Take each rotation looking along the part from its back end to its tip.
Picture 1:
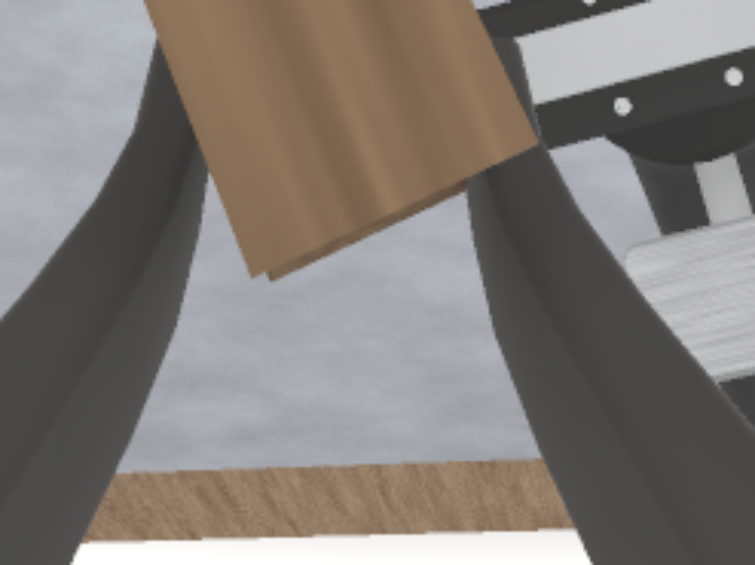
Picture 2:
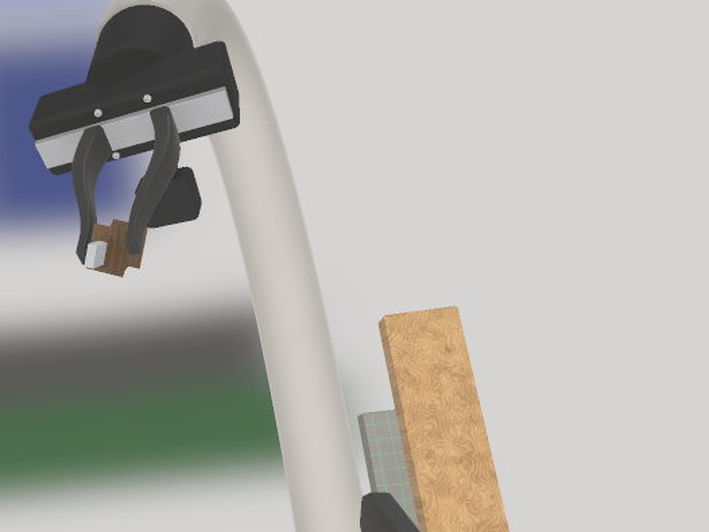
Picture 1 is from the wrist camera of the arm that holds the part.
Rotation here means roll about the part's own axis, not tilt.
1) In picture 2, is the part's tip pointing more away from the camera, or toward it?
toward
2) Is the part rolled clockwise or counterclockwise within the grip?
counterclockwise
